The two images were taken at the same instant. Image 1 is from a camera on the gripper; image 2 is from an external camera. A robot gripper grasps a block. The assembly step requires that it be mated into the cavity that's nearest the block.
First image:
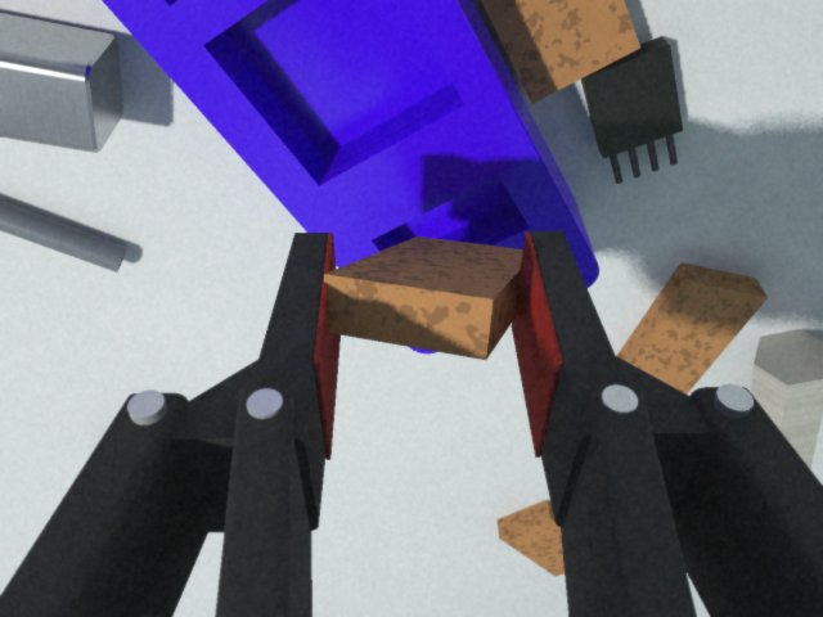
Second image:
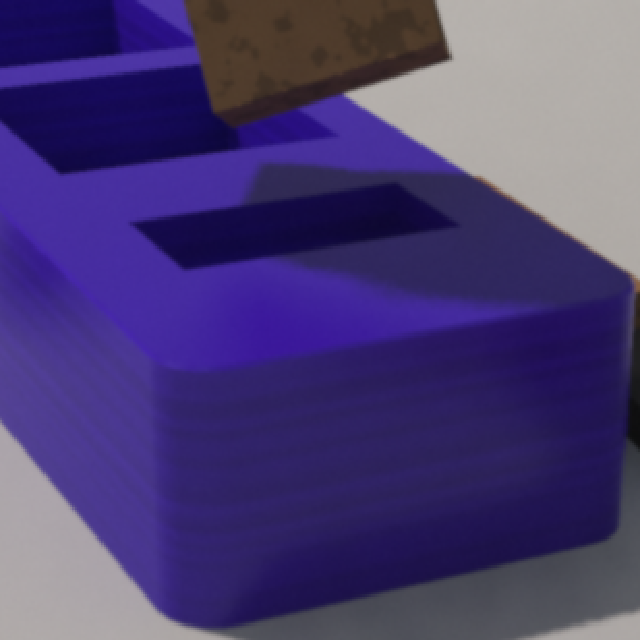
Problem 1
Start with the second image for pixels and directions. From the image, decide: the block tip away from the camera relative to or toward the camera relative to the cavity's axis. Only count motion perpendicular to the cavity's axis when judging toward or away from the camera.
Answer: Away
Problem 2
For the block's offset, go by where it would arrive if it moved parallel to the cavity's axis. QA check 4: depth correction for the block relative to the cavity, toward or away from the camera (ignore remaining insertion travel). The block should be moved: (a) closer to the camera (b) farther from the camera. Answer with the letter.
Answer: a
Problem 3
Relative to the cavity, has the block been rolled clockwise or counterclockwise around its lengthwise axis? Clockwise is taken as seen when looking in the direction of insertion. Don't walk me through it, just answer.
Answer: Clockwise
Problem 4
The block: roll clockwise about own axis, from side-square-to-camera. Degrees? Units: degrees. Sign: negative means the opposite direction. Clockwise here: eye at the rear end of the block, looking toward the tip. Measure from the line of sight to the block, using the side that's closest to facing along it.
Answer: 6.6
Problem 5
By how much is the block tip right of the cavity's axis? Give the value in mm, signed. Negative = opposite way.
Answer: 4.7
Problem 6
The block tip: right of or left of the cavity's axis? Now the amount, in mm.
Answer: Right, 4.7 mm
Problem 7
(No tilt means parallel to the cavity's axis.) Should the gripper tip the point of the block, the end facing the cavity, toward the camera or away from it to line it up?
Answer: Away from it
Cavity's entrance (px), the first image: (449, 234)
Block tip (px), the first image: (473, 264)
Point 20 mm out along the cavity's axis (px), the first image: (455, 286)
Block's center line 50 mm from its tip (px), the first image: (406, 313)
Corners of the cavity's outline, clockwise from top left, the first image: (370, 240), (498, 175), (529, 228), (407, 285)
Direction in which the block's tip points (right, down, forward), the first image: [0.30, -0.22, 0.93]
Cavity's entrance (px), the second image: (295, 224)
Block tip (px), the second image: (334, 86)
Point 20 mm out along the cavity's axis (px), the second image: (294, 60)
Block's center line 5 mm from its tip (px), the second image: (323, 45)
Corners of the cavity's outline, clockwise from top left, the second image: (128, 222), (396, 182), (462, 226), (184, 270)
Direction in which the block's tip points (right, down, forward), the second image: [0.27, 0.96, -0.07]
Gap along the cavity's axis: 16.1 mm
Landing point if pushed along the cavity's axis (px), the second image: (334, 216)
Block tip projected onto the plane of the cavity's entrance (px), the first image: (468, 223)
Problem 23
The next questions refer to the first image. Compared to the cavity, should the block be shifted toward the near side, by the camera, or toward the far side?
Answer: Toward the far side, 2.6 mm.
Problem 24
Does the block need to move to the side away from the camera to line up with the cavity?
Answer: Yes
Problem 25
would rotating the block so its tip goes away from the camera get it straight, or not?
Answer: no
